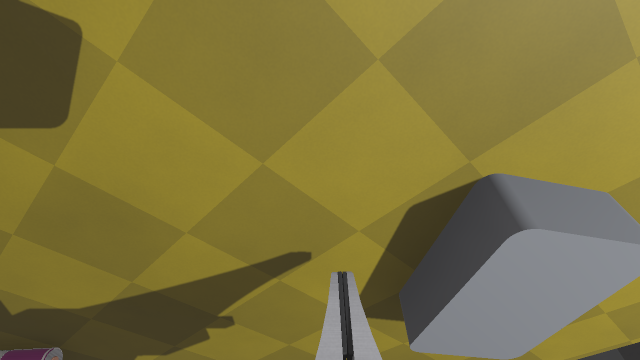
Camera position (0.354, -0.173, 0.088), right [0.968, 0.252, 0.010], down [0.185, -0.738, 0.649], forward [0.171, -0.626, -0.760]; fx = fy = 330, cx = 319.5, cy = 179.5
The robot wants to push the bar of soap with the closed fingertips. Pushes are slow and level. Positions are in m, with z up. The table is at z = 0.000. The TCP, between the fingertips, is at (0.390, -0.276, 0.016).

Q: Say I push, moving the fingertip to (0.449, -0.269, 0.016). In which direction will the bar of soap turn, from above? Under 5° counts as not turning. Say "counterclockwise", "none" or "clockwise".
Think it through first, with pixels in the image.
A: The push goes from (341, 275) to (490, 286).
In the image, it goes mostly right.
The center of mass is at (502, 280). Projected to the push's height, it's at (506, 288).
The push's line passes through the center of mass.
Pushing right, through the center of mass, slides it with almost no turn.
Answer: none
